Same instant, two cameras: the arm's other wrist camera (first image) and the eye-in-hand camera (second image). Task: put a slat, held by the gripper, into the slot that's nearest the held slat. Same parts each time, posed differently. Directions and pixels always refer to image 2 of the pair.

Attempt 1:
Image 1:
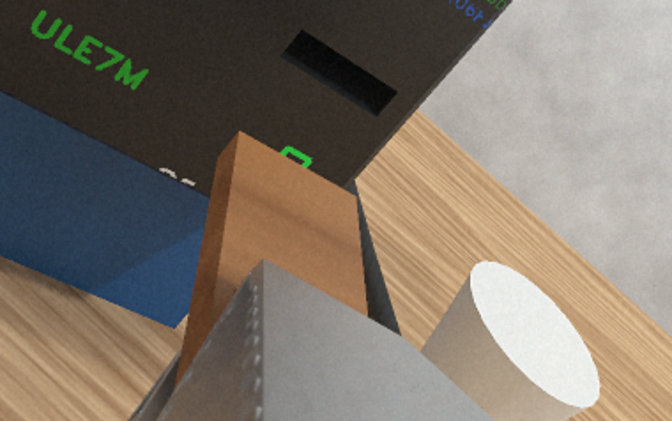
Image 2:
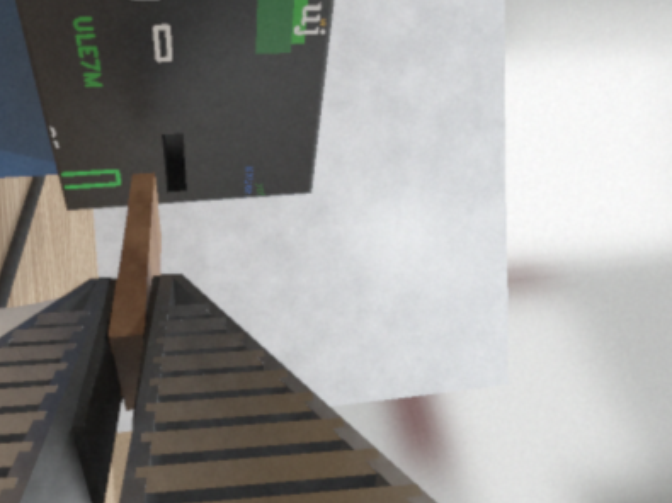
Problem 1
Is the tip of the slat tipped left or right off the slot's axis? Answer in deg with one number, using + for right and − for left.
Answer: 0

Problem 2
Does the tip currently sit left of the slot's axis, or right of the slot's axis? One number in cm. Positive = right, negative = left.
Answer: -0.63

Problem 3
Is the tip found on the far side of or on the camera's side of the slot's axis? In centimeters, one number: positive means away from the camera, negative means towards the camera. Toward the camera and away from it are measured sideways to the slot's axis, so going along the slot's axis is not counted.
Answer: -0.47

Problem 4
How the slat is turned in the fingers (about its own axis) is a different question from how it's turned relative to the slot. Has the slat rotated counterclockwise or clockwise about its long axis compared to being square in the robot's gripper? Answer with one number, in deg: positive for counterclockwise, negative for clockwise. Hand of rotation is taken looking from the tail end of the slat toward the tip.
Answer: 0

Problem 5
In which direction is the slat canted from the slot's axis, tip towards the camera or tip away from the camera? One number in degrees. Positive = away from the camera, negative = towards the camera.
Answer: 0

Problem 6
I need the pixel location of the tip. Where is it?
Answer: (147, 206)

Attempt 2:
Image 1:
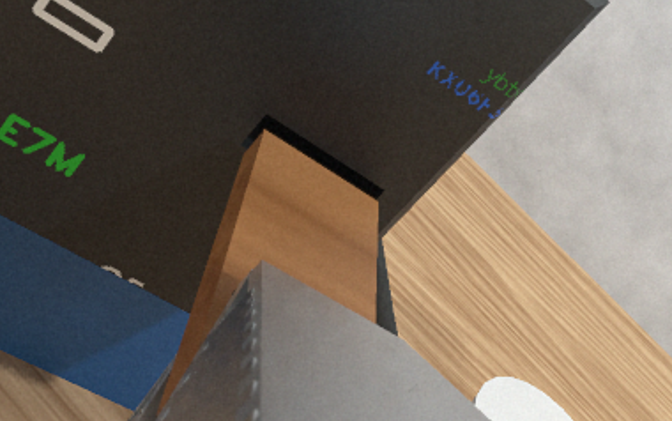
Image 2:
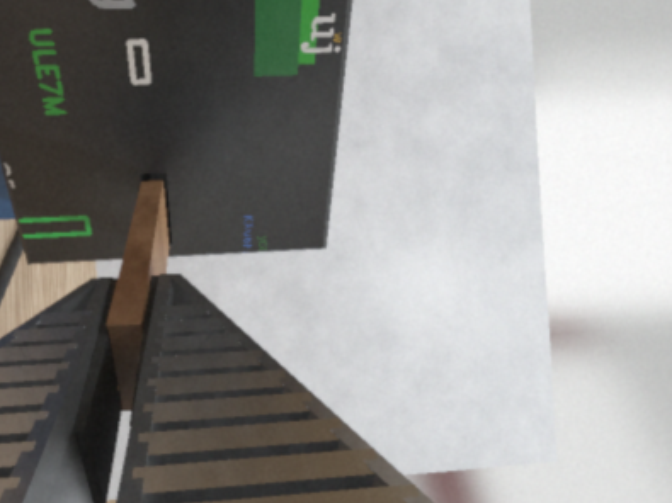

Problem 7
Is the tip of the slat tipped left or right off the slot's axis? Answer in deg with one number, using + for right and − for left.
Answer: 0

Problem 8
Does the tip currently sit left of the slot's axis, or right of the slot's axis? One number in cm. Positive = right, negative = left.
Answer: 0.00

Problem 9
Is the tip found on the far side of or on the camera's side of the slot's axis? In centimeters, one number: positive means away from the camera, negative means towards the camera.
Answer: 0.00

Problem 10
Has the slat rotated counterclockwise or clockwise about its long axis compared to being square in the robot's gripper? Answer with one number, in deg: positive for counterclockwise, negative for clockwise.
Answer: 0

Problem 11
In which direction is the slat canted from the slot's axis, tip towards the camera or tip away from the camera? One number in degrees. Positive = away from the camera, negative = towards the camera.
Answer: 0

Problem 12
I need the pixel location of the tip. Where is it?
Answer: (155, 215)

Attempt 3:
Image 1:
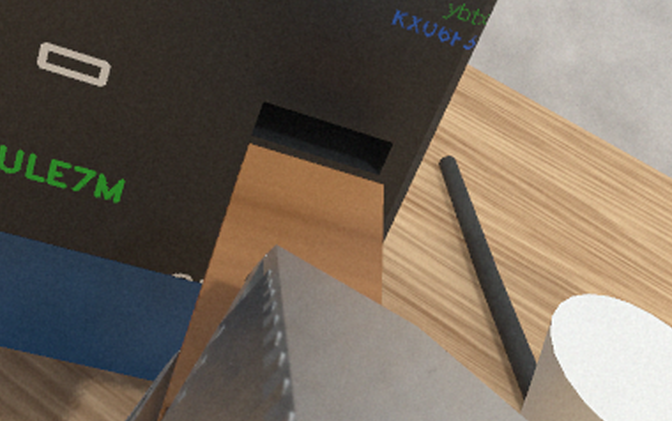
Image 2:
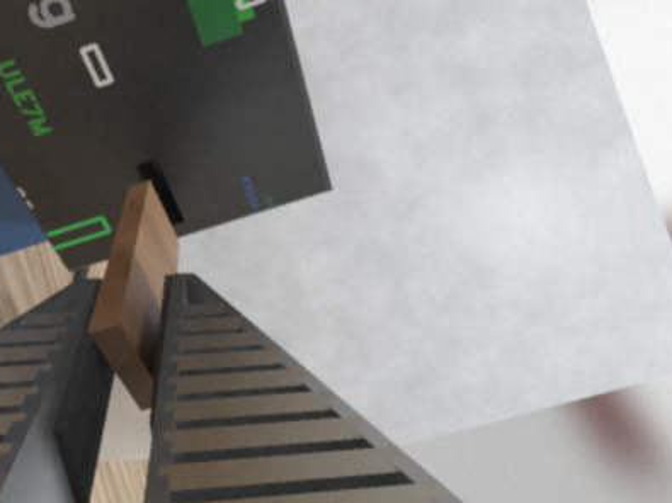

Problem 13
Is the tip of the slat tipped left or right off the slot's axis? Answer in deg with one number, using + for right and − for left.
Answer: 0

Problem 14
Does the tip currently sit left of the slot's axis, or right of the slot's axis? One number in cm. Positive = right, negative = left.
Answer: -0.03

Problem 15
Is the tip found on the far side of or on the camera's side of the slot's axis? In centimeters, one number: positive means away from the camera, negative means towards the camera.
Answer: -0.05

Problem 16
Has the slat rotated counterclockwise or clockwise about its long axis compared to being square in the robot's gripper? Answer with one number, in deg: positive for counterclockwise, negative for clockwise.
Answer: 17

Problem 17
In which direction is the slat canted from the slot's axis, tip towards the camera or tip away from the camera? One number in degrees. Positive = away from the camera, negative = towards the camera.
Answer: 0

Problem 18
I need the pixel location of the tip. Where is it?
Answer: (155, 215)

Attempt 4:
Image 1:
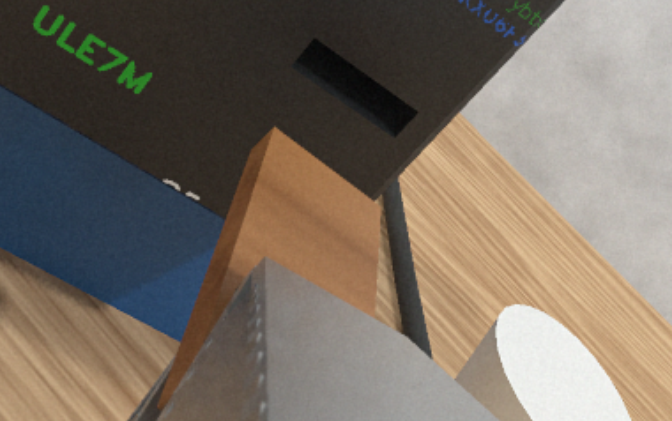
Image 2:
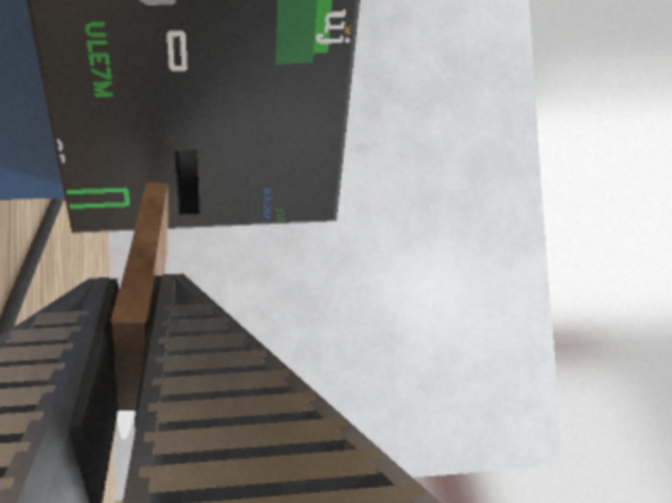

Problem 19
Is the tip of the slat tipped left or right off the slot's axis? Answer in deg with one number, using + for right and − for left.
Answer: 0

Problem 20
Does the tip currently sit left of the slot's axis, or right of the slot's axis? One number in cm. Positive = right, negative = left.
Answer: -0.63

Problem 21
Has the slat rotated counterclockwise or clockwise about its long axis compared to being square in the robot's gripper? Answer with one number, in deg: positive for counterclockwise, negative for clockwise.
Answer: -4

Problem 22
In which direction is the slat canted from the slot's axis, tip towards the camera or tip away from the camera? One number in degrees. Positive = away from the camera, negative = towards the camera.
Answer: 0

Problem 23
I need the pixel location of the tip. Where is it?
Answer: (157, 217)

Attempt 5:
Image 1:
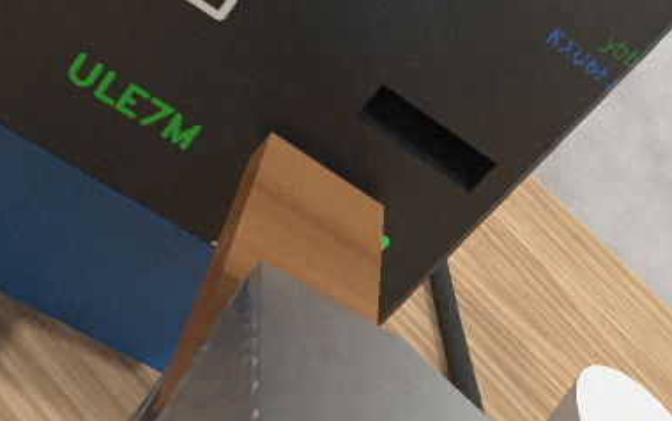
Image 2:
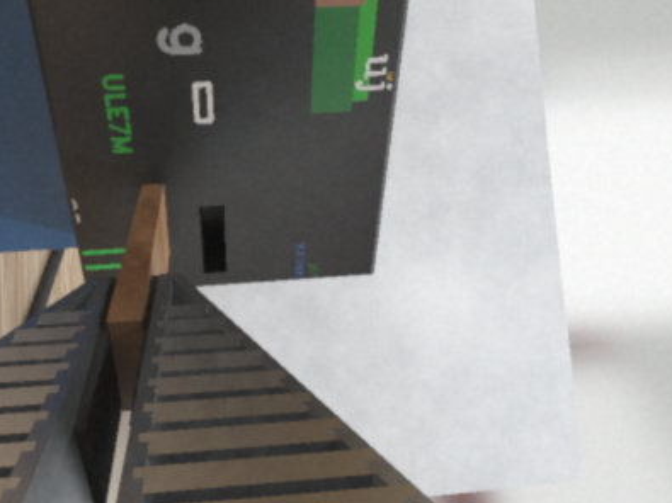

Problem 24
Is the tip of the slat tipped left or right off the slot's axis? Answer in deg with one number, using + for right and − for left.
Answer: 0

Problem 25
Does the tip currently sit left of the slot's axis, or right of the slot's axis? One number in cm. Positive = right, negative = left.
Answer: -1.36

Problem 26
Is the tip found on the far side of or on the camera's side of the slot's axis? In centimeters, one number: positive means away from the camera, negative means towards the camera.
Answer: -0.67

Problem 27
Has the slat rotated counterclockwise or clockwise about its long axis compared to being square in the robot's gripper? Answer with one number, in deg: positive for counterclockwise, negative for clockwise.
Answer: 0

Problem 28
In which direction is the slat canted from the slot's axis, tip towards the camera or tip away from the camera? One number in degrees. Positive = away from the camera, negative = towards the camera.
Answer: 0

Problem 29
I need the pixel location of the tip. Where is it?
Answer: (156, 219)
